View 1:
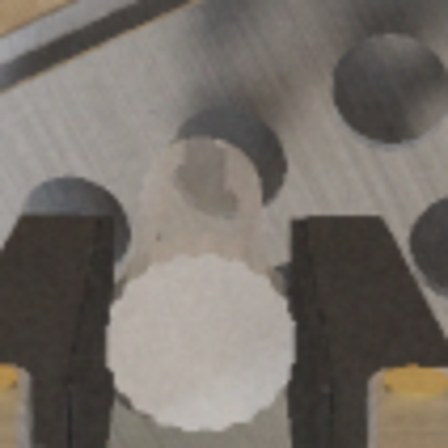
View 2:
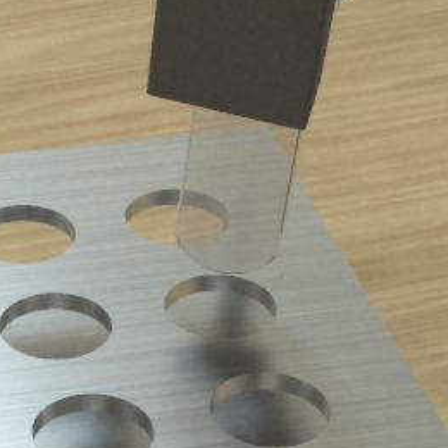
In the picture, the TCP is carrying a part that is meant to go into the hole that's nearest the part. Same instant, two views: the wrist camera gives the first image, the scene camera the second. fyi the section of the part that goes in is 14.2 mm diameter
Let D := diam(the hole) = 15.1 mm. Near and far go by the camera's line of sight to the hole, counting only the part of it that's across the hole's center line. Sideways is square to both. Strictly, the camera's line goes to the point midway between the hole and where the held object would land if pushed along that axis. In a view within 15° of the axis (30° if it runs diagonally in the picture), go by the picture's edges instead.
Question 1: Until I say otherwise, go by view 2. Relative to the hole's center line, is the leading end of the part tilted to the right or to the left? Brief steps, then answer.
Leading end at (227, 240)
10 mm back along its center line: (236, 184)
If it were straight, that would be at (231, 176)
The difference has a component of 5.8 px to the right
At about 7.73 px/mm, that's 5.8 / 7.73 = 0.8 mm
Its rear end leans asin(0.8 / 10) = 5° that way, so its leading end points to the left
=> Left
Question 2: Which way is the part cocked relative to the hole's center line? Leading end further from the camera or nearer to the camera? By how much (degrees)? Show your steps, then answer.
If it were straight, the part would be seen about 57° from end-on
It's seen about 47° from end-on
Its rear end leans 57 - 47 = 10° nearer to the camera, so its leading end points further from the camera
=> 10° further
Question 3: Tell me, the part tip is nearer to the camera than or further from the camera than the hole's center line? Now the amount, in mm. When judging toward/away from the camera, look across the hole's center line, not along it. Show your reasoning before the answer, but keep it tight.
View 2: leading end at (227, 240), hole at (220, 306)
View 1: leading end at (201, 192), hole at (227, 164)
Let g be the gap along the axis, d the offset away from view 2's camera, and s the offset to the right in view 2
s ≈ 0.4 mm
In view 2 it looks 8.8 mm out along the axis: 0.82 g + 0.57 d = 8.8
In view 1 it looks -1.6 mm across the axis (right is positive): -0.87 d - 0.5 s = -1.6
Solving: g = 9.6 mm, d = 1.6 mm
=> 1.6 mm further
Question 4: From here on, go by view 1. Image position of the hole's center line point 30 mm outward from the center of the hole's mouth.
(186, 267)
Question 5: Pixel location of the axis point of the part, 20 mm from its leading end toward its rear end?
(201, 246)
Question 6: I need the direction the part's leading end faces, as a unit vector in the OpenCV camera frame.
[0.01, -0.20, 0.98]
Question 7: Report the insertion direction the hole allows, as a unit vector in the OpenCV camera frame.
[0.17, -0.30, 0.94]
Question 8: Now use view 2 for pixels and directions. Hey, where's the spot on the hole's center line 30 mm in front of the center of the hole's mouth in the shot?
(231, 112)
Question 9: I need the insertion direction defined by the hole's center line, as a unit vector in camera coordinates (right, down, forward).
[0.00, 0.86, 0.50]
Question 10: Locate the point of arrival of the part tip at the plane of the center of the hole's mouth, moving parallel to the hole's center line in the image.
(224, 299)
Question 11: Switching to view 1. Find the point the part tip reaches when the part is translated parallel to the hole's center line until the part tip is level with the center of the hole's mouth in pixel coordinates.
(214, 162)
